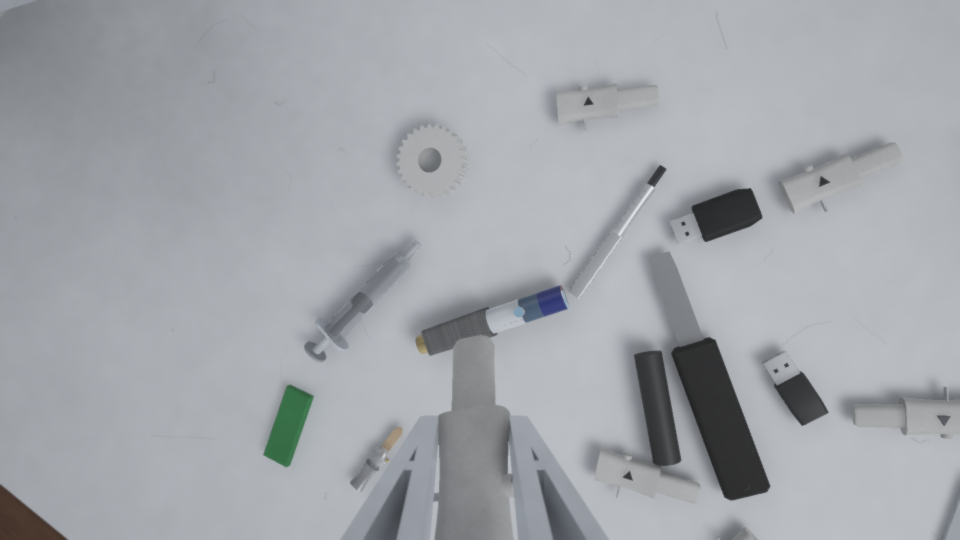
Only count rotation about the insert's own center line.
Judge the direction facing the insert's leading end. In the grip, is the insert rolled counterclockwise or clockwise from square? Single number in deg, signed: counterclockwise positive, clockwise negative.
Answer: -21
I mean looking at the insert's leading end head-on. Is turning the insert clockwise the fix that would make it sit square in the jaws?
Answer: No
